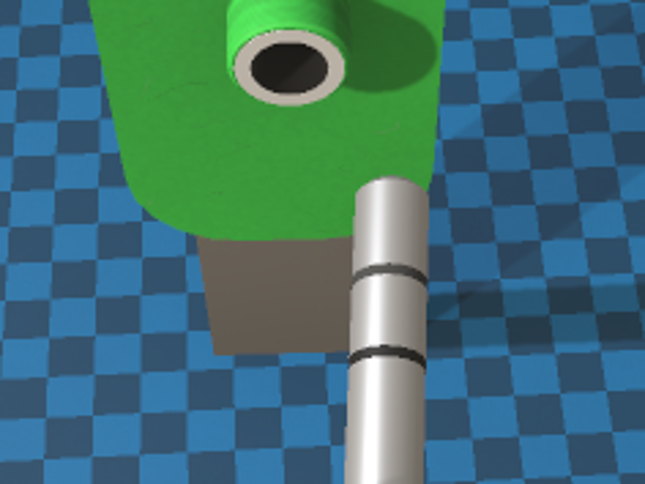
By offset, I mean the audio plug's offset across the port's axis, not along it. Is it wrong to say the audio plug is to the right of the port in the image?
No
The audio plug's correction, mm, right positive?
-8.5 mm
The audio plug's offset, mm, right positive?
8.5 mm
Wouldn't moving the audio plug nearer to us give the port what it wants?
Yes
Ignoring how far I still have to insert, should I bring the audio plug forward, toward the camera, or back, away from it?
I should bring it forward.
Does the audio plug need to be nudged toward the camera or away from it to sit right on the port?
Toward it
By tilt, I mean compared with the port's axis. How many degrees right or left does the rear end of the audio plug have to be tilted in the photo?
3.9° right.
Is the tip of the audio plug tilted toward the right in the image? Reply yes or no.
yes
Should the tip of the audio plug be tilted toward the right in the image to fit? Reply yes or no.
no
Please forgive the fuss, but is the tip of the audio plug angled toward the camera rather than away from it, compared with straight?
Yes
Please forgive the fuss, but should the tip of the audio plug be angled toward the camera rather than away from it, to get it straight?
No
